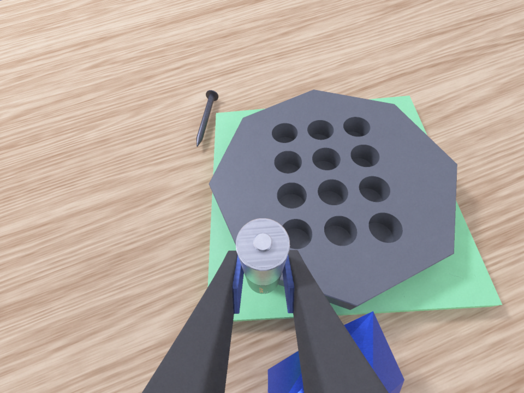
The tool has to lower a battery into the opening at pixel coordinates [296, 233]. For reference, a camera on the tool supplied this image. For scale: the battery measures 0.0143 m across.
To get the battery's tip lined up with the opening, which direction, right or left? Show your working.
Lower end at (263,276), opening at (296,233)
Gap along the axis ≈ 15.0 mm
Pushed straight in, it lands at (265,283)
Its miss has a component of 32.6 px left
Scale that way ≈ 2.02 px/mm
Offset = 32.6 / 2.02 = 16.1 mm
So: Right

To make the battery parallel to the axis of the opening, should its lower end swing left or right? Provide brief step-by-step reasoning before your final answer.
Lower end at (263,276)
50 mm back along its center line: (262,242)
If it were straight, that would be at (250,236)
The difference has a component of 12.8 px right
At about 3.77 px/mm, that's 12.8 / 3.77 = 3.4 mm
Its top leans asin(3.4 / 50) = 4° that way, so its lower end points left
So: Right

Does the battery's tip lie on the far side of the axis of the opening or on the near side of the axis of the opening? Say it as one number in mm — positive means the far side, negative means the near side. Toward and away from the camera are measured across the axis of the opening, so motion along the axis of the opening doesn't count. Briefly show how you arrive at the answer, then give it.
Lower end at (263,276), opening at (296,233)
Gap along the axis ≈ 15.0 mm
Pushed straight in, it lands at (265,283)
Its miss has a component of 48.8 px to the near side
Scale that way ≈ 1.99 px/mm
Offset = 48.8 / 1.99 = 24.5 mm
So: -24.5

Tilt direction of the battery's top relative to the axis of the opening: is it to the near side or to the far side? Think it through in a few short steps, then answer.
Lower end at (263,276)
50 mm back along its center line: (262,242)
If it were straight, that would be at (250,236)
The difference has a component of 7.1 px to the near side
At about 3.62 px/mm, that's 7.1 / 3.62 = 2.0 mm
Its top leans asin(2.0 / 50) = 2° that way, so its lower end points to the far side
So: Near side
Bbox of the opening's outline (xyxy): [280, 218, 312, 249]
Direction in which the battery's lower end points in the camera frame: [0.01, 0.44, 0.90]
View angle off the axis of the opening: 21°
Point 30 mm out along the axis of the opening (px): (298,208)
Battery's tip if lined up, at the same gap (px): (297,222)
